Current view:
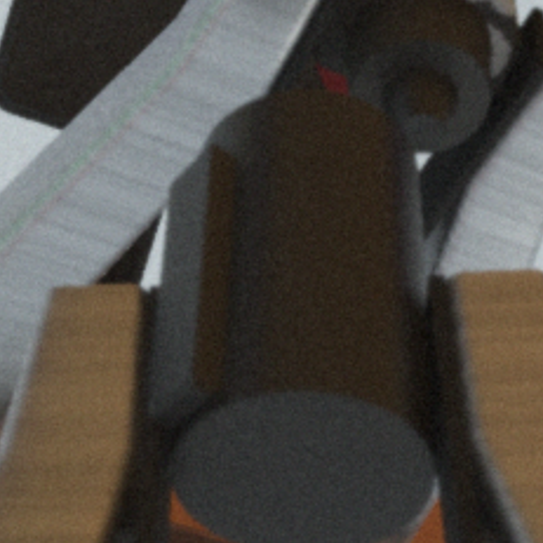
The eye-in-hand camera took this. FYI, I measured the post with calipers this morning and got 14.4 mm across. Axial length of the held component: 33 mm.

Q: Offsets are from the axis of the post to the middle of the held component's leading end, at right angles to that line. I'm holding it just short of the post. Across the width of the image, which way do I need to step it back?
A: To the right.
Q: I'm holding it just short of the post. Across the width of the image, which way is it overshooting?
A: To the left.
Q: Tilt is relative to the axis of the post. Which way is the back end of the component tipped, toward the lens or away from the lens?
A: Away from the lens
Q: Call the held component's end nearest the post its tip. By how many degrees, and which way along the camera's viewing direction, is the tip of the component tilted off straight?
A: 2° toward the camera
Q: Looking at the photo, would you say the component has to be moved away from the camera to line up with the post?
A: Yes
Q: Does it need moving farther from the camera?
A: Yes.
